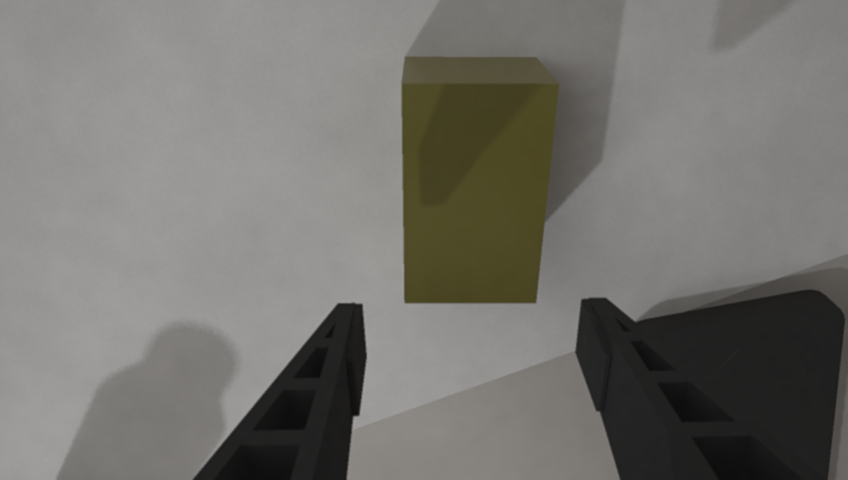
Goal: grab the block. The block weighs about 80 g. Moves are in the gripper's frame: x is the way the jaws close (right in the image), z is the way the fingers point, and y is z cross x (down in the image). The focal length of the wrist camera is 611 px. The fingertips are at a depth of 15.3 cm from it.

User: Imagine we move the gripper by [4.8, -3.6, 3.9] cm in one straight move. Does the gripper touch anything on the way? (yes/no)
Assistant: yes

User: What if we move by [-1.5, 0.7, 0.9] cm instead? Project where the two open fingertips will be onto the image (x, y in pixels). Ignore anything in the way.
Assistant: [312, 332] and [510, 328]

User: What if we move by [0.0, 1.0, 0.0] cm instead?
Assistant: [367, 363] and [573, 359]

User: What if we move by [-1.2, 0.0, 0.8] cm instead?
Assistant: [320, 312] and [522, 308]

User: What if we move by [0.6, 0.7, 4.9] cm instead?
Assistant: [396, 257] and [559, 253]

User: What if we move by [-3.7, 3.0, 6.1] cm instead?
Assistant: [283, 300] and [430, 297]

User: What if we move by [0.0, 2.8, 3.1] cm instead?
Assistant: [379, 345] and [547, 342]
